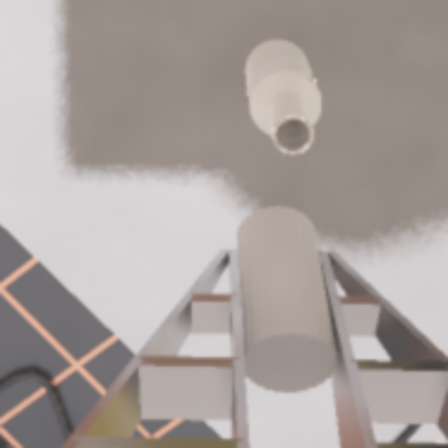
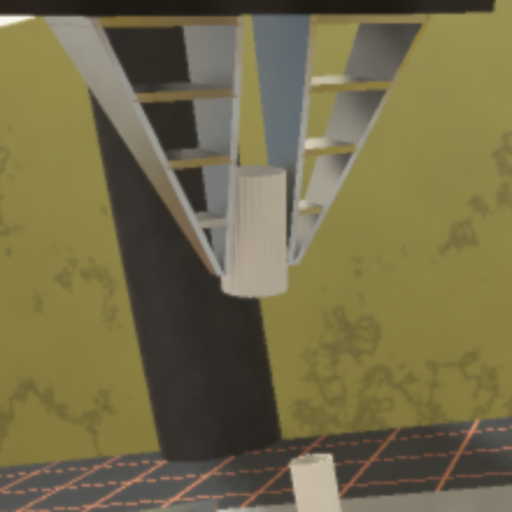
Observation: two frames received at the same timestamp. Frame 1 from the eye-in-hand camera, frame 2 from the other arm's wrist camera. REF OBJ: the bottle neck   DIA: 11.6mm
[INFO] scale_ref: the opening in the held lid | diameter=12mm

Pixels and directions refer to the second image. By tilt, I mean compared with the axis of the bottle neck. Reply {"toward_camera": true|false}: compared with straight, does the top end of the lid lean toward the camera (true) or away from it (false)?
{"toward_camera": true}
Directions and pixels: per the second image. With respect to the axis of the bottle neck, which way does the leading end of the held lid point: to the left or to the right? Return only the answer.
Left
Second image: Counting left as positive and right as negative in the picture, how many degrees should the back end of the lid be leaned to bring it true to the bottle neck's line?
8°
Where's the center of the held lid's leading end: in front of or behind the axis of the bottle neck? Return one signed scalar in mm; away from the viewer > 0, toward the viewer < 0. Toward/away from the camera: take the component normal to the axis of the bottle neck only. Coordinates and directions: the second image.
-5.1
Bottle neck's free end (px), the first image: (293, 135)
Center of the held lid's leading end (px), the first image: (275, 234)
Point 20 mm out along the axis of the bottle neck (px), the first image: (301, 169)
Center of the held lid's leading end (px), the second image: (254, 288)
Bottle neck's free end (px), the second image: (310, 459)
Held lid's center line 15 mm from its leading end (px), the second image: (253, 226)
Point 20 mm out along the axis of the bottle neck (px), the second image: (298, 385)
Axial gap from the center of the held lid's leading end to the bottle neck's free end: 46.4 mm
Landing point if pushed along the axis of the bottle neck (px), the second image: (285, 467)
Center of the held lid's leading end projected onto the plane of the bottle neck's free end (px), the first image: (262, 137)
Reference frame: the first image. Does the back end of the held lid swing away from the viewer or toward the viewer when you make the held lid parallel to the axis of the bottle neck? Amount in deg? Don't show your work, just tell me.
15° toward
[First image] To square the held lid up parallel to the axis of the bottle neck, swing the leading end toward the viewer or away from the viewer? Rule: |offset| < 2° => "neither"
Away
